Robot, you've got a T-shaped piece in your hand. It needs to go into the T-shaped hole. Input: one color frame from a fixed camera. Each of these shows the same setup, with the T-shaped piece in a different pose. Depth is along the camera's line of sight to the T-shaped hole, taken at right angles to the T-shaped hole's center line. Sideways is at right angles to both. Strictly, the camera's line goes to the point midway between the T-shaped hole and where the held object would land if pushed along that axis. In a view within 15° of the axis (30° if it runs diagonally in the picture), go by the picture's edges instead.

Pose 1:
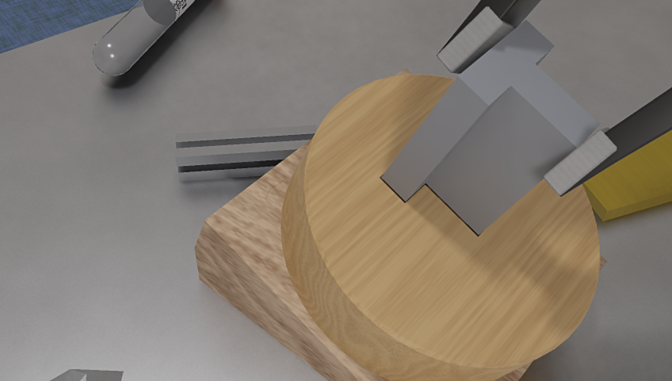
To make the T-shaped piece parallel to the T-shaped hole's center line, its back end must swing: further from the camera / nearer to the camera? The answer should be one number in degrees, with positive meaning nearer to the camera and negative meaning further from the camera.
-0.2

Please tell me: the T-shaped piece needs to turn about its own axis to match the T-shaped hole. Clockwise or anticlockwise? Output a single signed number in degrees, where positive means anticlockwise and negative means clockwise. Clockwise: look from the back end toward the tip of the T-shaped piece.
0.0

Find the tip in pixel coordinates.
[450, 186]

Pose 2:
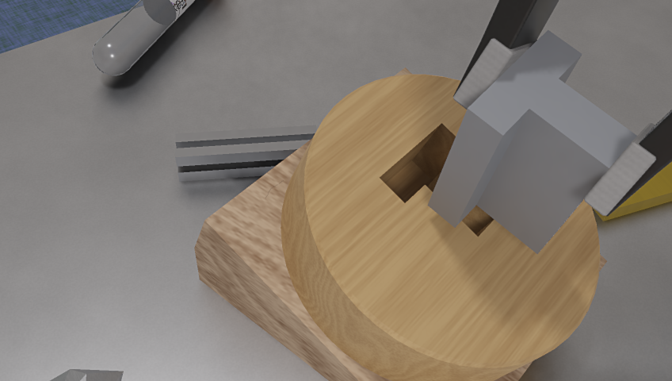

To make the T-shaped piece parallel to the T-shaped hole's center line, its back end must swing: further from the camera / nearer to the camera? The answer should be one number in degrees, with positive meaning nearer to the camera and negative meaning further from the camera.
-11.4

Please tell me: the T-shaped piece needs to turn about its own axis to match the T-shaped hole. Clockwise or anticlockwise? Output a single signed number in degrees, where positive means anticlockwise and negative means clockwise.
-0.3

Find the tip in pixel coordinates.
[504, 204]

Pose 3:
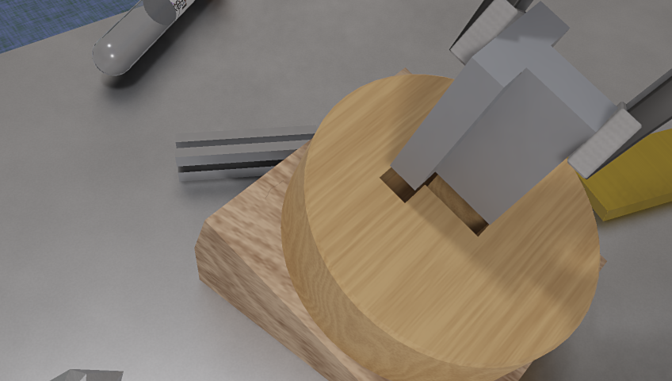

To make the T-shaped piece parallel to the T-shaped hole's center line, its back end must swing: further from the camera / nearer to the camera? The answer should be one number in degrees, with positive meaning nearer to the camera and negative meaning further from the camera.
0.0

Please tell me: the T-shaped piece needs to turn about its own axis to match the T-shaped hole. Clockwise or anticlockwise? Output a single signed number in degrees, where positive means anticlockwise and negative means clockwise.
0.0

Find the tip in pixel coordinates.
[461, 175]

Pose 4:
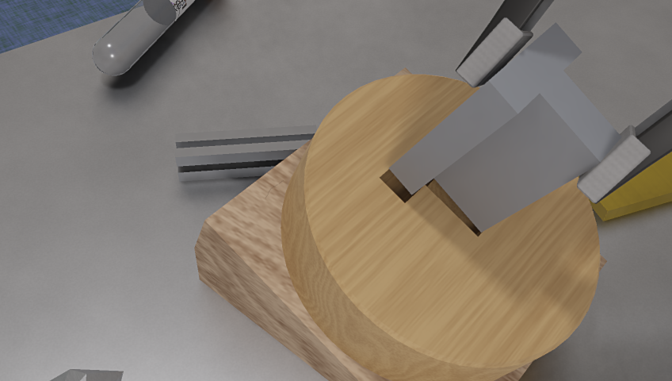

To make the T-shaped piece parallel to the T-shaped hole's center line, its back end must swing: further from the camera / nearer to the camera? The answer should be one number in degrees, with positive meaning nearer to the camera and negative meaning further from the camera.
-0.2

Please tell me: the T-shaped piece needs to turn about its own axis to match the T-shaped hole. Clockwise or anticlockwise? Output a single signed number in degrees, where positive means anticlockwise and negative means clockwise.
0.0

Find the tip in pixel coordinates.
[456, 180]

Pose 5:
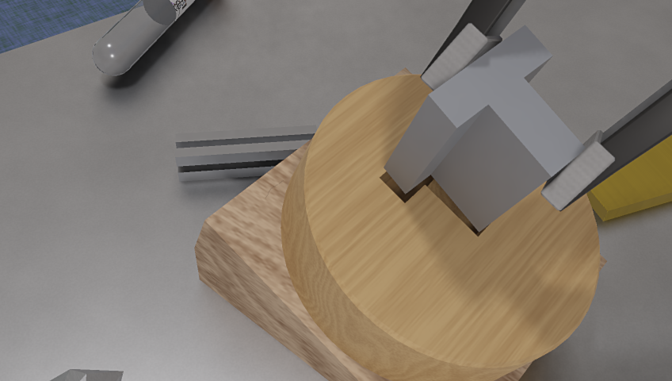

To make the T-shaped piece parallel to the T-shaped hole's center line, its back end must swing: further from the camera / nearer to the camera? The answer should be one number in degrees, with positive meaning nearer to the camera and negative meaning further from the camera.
-14.9

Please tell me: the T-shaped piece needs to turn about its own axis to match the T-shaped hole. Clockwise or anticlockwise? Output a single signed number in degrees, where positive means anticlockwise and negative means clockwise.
5.8

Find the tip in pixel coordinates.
[458, 178]

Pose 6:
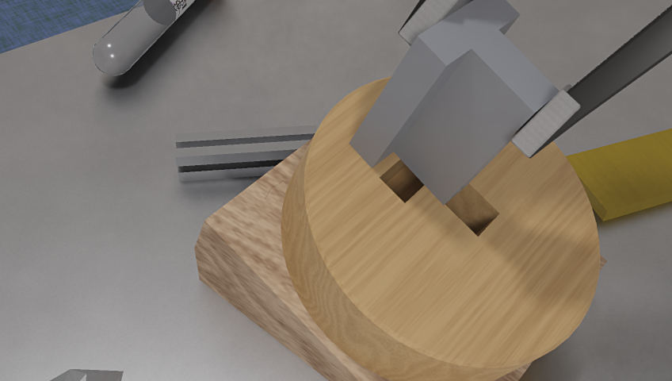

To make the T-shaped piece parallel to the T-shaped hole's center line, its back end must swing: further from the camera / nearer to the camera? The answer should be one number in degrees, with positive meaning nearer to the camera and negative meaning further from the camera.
-0.3

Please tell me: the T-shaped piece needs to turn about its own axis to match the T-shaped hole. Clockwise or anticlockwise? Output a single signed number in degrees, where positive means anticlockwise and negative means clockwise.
3.0

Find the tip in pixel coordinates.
[419, 156]
